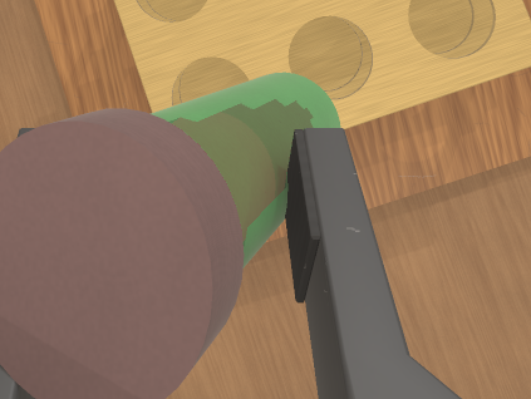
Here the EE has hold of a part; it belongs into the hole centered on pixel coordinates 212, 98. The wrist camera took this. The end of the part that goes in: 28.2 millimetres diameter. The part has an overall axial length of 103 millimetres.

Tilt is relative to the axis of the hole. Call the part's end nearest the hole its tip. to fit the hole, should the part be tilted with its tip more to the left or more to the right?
left

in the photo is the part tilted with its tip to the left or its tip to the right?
right

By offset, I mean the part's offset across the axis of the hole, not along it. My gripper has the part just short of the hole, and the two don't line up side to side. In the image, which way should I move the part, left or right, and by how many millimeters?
Left, 24 mm

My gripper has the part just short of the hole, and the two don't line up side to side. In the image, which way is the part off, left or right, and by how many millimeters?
Right, 24 mm

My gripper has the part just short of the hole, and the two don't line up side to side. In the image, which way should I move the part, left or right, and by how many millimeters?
Left, 24 mm

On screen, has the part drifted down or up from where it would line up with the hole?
Up

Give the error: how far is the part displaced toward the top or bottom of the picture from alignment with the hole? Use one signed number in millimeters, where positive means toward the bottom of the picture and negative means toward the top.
-4 mm
